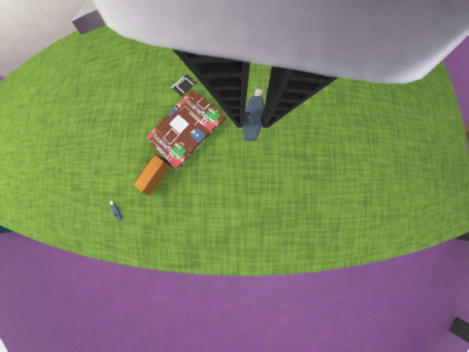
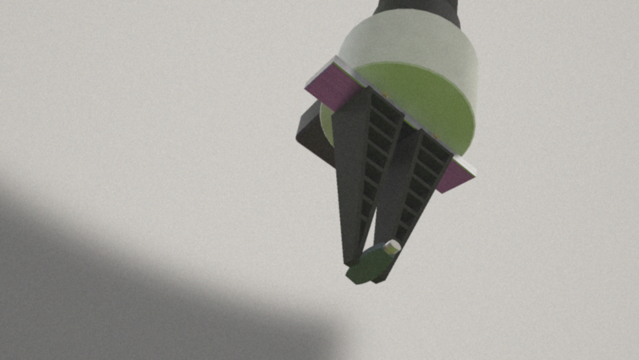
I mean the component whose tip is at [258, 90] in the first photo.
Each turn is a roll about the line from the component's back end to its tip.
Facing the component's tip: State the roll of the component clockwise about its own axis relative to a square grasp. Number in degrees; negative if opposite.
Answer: +18
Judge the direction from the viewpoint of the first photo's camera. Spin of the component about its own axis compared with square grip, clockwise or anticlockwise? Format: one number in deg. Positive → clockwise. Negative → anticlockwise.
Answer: -18
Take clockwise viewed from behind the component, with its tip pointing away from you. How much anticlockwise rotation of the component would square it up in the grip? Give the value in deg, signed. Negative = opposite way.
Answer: -18
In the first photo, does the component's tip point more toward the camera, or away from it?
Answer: away
